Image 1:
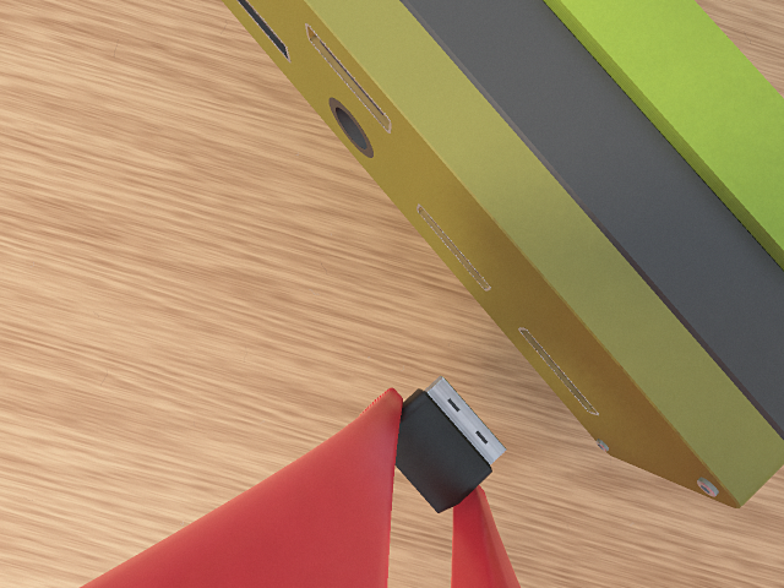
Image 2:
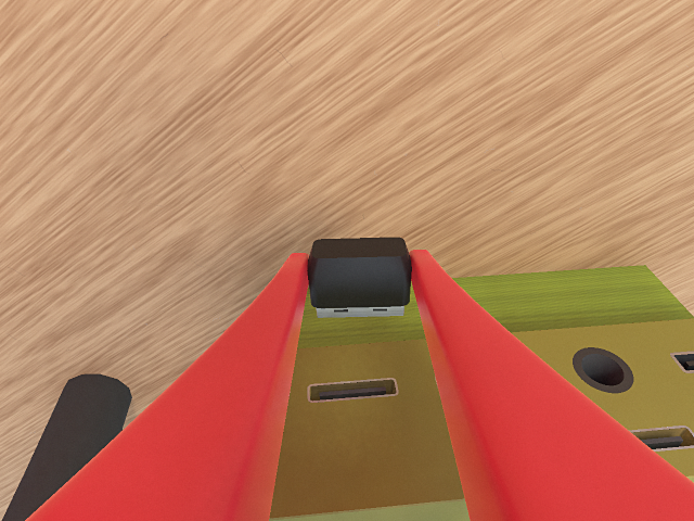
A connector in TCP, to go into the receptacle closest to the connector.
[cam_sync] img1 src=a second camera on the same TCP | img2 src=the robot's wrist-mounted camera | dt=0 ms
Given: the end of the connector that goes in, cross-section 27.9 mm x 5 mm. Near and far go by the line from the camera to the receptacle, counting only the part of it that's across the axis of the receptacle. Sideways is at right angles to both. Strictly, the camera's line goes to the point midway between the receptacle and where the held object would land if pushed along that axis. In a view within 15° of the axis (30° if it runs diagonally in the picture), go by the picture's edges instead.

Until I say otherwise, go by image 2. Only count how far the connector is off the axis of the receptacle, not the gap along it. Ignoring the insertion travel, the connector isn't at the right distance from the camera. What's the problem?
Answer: It's too far from the camera.
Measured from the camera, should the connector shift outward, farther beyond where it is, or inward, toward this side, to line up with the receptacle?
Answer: Inward
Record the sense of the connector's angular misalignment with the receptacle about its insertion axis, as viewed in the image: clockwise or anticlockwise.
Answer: clockwise
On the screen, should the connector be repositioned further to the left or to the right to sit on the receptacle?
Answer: It should be repositioned further to the left.
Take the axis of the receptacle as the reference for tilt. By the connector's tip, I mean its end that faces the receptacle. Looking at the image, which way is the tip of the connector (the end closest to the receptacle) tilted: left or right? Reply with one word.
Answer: right
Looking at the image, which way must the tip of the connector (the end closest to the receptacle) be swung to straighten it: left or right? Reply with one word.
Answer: left
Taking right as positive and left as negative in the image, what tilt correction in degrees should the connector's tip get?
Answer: -2°
